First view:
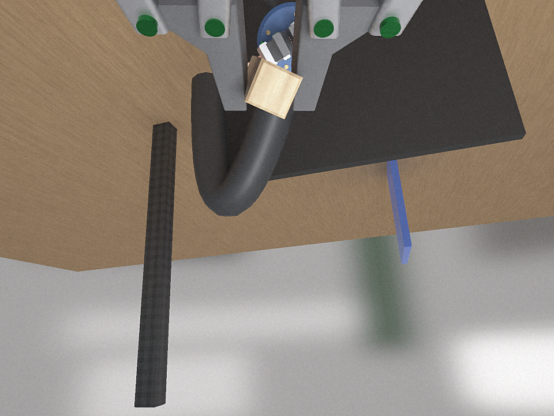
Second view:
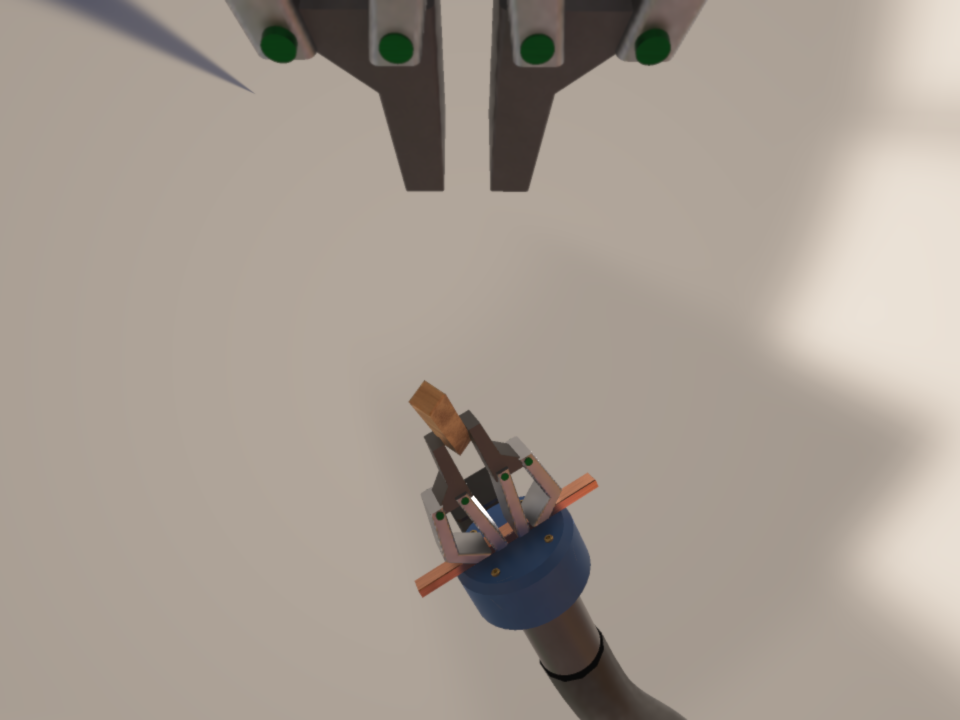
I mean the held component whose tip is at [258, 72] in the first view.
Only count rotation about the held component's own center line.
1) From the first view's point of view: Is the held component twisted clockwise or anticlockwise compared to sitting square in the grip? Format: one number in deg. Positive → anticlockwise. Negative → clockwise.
-24

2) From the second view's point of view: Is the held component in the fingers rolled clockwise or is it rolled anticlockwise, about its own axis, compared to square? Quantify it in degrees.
24° anticlockwise

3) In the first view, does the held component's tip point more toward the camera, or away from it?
away
